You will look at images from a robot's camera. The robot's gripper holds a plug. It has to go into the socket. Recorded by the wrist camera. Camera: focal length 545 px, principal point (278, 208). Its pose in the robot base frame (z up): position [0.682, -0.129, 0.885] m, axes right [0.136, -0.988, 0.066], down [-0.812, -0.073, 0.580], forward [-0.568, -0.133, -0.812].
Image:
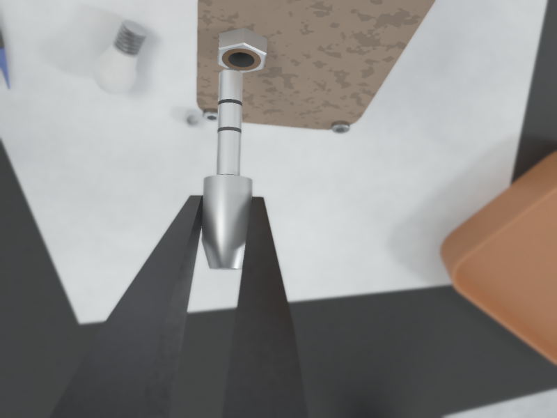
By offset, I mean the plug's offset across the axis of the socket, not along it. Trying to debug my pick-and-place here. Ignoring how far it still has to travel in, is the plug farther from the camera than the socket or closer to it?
Farther
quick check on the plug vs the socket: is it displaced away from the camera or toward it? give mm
away from the camera, 1.4 mm
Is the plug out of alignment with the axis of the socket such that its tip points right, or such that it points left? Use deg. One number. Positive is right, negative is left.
-2
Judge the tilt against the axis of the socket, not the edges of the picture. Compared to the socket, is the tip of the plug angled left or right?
Left.
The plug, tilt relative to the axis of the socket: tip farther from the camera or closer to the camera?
Closer
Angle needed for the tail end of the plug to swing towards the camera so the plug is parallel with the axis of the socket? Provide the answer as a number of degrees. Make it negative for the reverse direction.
8
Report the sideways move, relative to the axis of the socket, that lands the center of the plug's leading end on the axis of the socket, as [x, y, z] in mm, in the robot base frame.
[1.2, -2.5, 0.9]
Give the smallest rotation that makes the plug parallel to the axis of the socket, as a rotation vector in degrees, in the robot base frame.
[-2, 8, -1]
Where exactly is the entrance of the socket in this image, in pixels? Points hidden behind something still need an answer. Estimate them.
(241, 59)
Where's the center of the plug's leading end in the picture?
(231, 71)
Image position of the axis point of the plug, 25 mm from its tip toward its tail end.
(228, 161)
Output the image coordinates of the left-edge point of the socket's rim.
(228, 58)
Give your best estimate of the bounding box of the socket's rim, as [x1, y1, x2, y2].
[228, 52, 254, 67]
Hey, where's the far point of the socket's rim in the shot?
(240, 67)
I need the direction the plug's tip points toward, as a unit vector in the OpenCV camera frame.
[0.01, -0.99, 0.17]
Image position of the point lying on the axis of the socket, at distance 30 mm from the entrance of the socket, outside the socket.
(235, 162)
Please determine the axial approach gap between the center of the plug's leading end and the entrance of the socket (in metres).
0.0030
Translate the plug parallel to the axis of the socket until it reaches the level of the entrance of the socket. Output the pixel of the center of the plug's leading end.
(231, 61)
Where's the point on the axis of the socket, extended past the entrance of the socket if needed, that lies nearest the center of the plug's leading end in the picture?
(240, 69)
